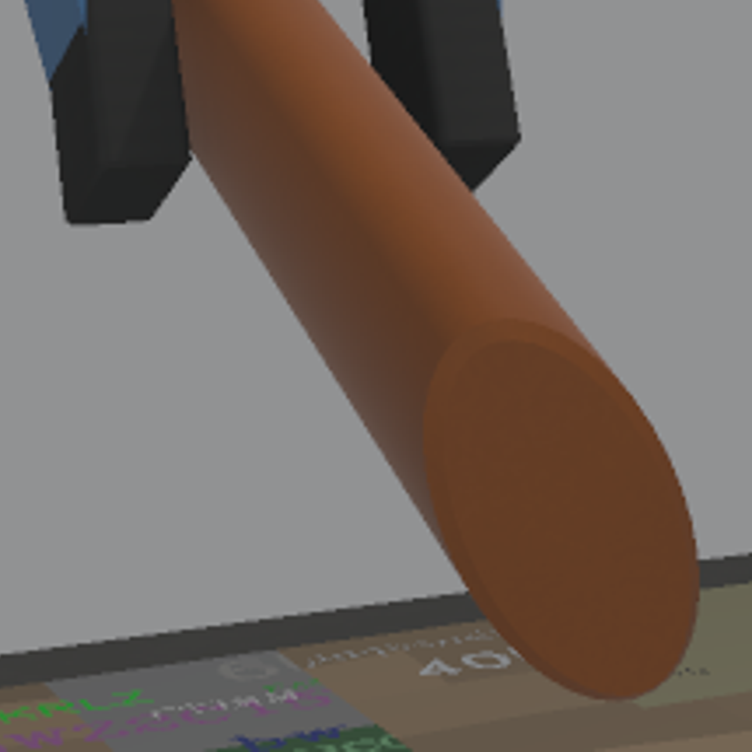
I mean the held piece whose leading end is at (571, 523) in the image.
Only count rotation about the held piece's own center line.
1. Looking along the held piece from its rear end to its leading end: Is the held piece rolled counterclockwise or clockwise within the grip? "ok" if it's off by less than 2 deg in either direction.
clockwise
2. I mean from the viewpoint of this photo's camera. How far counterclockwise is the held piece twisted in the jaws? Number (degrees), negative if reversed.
29
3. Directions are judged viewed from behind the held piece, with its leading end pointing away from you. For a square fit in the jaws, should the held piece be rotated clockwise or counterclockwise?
counterclockwise
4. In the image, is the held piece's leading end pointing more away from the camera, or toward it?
toward
